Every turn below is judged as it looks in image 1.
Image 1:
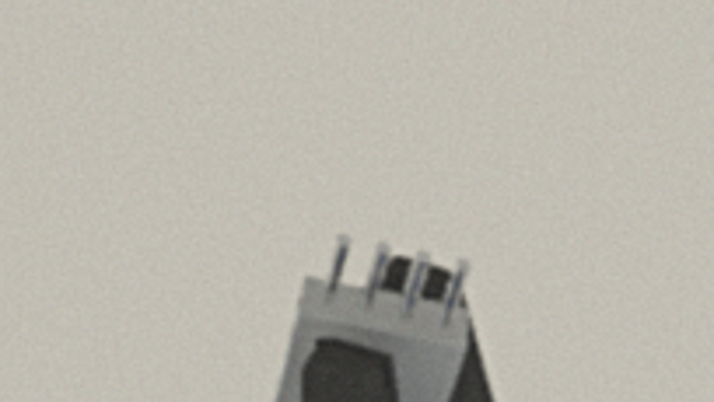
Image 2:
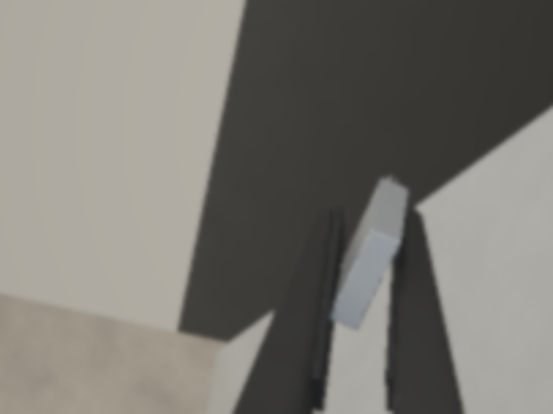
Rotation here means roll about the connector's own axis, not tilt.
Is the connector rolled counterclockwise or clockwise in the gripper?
counterclockwise
